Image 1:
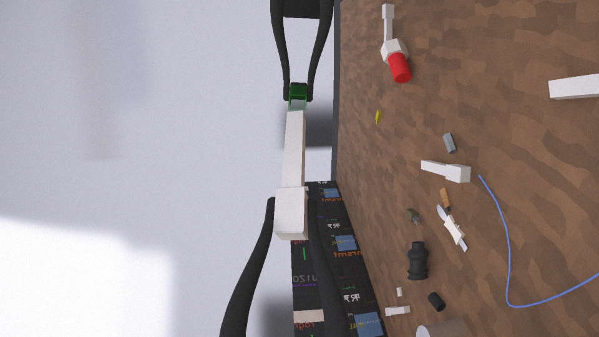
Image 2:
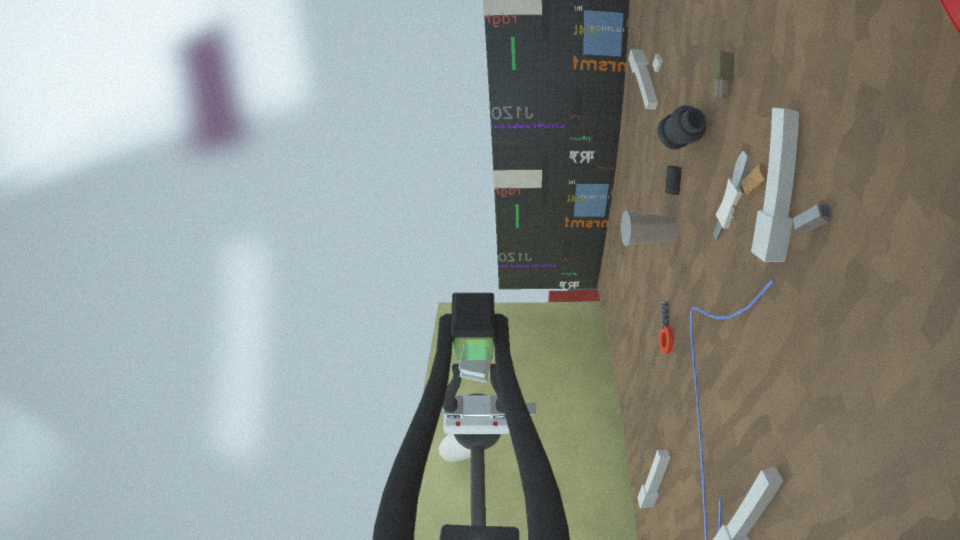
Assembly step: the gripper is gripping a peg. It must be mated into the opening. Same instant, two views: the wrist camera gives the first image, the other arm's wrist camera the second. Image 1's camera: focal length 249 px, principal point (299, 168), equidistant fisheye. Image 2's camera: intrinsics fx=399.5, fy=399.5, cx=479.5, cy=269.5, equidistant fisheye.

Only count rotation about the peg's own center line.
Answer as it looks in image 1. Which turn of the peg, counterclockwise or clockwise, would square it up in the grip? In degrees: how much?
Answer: 12° clockwise
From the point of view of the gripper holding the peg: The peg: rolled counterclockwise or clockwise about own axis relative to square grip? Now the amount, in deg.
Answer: 12° counterclockwise
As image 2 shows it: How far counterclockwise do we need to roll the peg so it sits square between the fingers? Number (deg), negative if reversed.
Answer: 12
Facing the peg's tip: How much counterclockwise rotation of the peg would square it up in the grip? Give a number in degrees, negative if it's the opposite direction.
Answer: 12
